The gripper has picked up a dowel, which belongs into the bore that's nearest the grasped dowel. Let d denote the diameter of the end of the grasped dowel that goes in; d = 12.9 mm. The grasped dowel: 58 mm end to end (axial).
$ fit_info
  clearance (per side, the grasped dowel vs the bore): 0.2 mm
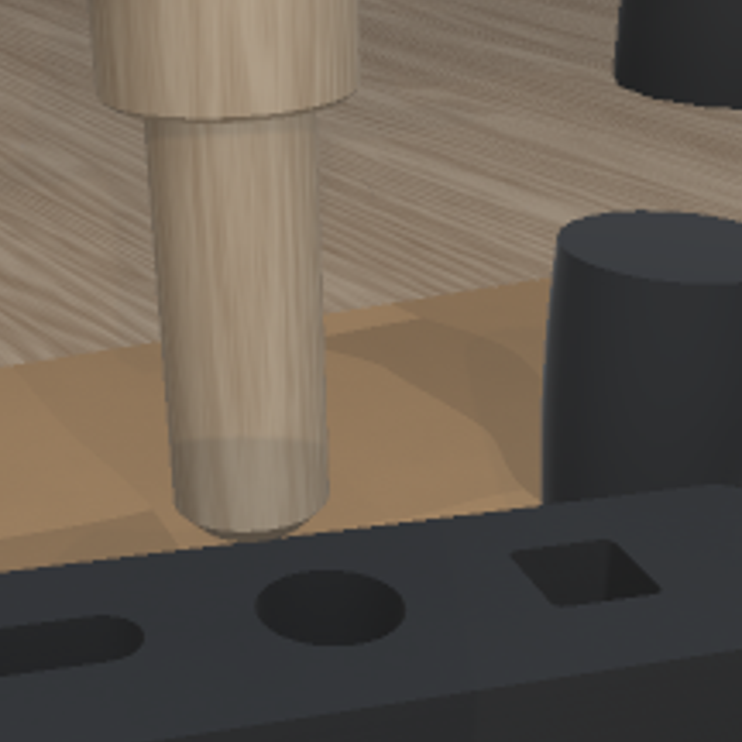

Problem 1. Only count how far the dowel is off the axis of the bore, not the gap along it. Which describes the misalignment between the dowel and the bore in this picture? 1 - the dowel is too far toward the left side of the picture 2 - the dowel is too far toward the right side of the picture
1
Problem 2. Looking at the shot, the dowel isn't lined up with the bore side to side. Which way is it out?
Left
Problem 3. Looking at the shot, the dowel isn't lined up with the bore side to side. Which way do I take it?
Right
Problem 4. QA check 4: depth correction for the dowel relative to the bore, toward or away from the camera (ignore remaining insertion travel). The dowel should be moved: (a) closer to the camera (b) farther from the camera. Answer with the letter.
b
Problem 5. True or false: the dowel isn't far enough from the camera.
True
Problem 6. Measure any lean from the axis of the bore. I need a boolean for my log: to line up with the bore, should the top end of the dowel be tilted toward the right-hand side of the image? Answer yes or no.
yes
